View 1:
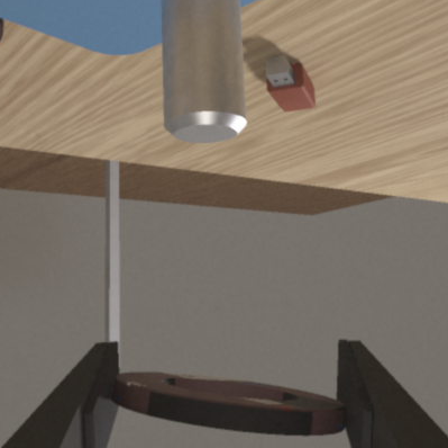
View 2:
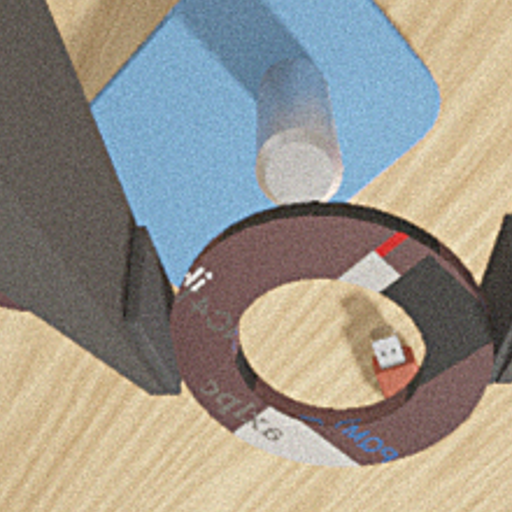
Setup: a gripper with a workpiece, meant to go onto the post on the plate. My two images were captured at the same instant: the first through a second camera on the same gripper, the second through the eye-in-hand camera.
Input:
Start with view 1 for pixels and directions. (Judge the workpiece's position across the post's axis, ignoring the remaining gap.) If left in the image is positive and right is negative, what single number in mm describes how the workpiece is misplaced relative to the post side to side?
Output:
-2.9 mm
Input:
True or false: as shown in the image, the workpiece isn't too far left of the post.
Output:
True
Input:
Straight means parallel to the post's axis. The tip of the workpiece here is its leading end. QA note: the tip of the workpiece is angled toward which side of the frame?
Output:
Right
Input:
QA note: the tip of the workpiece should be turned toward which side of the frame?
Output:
Left
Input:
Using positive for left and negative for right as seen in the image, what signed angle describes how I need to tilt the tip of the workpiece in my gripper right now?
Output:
9.8°
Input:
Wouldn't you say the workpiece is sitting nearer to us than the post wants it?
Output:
No
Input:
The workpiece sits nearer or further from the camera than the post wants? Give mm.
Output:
Further, 1.0 mm.
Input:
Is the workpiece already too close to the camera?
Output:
No
